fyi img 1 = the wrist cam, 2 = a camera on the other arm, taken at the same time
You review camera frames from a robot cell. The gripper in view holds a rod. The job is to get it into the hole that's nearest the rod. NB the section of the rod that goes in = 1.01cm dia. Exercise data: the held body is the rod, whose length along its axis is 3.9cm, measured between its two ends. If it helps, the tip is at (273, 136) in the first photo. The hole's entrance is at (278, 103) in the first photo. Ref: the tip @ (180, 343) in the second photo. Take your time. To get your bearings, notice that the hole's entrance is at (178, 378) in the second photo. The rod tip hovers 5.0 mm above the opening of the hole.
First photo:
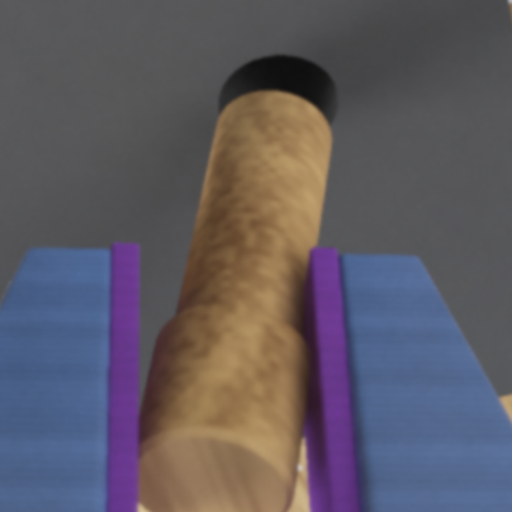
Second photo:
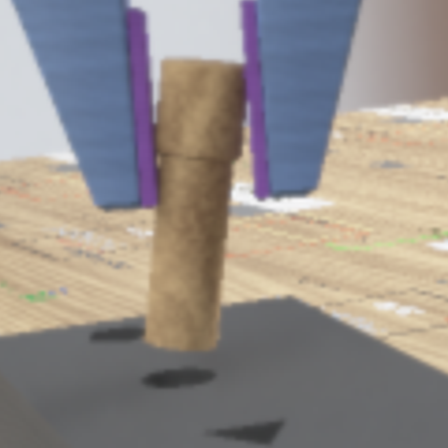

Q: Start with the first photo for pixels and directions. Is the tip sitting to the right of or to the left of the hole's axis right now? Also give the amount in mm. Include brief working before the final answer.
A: Tip at (273, 136), hole at (278, 103)
Gap along the axis ≈ 5.0 mm
Pushed straight in, it lands at (270, 101)
Its miss has a component of 7.4 px left
Scale that way ≈ 11.25 px/mm
Offset = 7.4 / 11.25 = 0.7 mm
So: 0.7 mm left
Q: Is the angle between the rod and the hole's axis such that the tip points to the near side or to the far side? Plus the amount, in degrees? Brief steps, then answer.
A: If it were straight, the rod would be seen about 39° from end-on
It's seen about 41° from end-on
Its rear end leans 41 - 39 = 2° to the far side, so its tip points to the near side
So: 2 degrees to the near side
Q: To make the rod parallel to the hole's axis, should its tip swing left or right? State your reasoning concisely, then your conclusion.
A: Tip at (273, 136)
30 mm back along its center line: (226, 393)
If it were straight, that would be at (295, 387)
The difference has a component of 69.3 px left
At about 13.39 px/mm, that's 69.3 / 13.39 = 5.2 mm
Its rear end leans asin(5.2 / 30) = 10° that way, so its tip points right
So: left
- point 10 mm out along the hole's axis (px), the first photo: (285, 175)
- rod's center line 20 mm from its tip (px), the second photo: (193, 200)
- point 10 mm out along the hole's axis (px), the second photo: (172, 307)
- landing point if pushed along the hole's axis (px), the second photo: (183, 378)
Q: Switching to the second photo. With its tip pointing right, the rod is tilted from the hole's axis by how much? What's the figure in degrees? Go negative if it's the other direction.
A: -10
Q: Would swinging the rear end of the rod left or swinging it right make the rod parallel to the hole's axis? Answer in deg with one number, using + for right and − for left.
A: -10
